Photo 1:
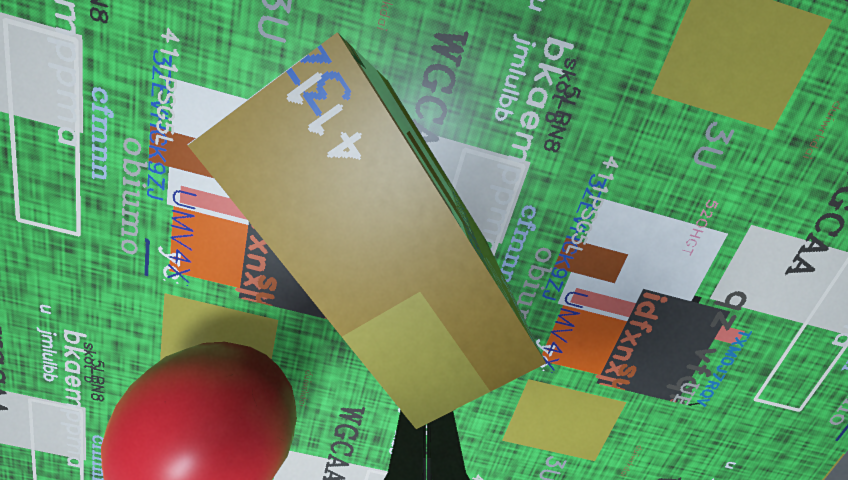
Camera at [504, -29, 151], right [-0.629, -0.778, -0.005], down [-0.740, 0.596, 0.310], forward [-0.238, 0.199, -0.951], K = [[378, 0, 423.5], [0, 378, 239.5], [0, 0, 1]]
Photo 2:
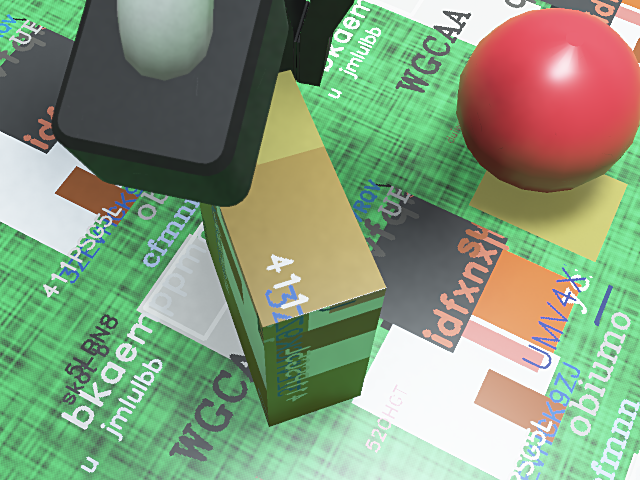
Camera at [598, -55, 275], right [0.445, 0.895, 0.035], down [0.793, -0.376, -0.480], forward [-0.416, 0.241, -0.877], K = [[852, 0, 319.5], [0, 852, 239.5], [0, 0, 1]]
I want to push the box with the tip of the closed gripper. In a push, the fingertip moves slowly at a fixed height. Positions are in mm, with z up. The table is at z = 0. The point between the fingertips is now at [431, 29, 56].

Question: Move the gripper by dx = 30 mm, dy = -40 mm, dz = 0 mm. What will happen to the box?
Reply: It slides, and turns counterclockwise by about 20° (seen from above).

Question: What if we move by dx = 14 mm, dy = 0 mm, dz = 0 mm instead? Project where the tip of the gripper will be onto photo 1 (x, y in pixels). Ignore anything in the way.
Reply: [398, 399]

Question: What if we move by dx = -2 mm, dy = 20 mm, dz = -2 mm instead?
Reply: [384, 455]

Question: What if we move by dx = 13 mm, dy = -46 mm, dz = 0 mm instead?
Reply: [526, 318]

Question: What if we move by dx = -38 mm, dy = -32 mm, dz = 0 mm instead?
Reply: [577, 450]

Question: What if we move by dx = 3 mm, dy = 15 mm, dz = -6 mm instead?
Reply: [386, 429]

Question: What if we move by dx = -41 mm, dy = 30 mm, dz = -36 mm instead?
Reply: [432, 454]
